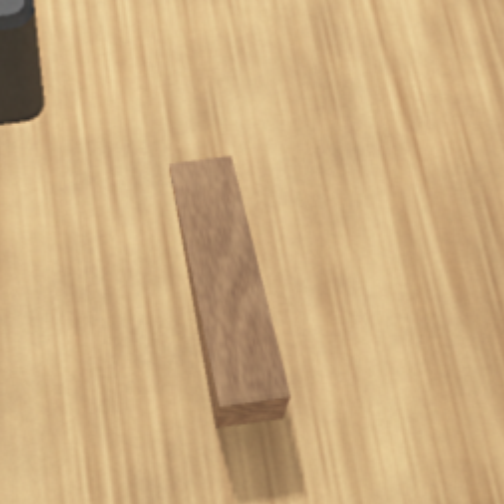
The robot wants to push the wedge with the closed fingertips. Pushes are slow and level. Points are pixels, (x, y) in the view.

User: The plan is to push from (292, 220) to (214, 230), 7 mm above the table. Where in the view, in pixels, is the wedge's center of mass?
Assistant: (231, 314)

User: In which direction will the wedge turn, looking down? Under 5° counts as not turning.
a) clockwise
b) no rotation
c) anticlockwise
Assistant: c
